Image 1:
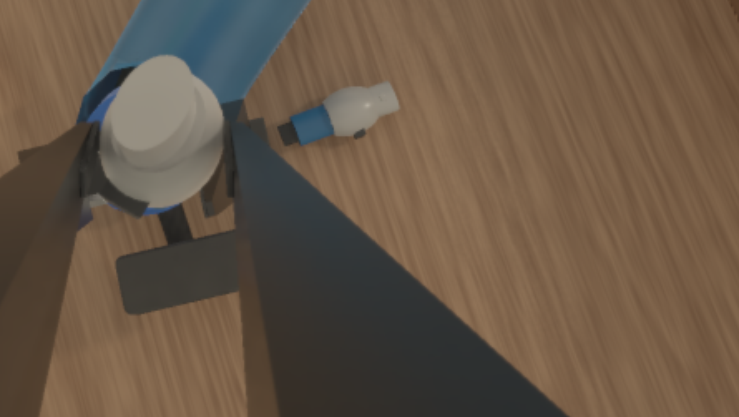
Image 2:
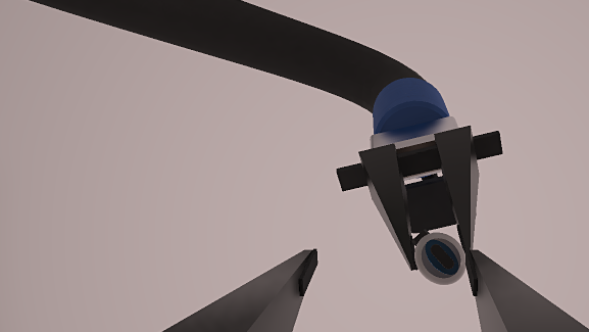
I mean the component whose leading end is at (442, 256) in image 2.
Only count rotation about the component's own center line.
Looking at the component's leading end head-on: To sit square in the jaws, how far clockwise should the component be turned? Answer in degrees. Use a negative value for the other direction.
30
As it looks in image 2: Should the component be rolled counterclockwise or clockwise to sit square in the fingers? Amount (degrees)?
30° clockwise
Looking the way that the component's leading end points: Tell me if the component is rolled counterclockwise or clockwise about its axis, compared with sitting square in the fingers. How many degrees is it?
30° clockwise
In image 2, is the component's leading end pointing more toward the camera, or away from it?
Toward
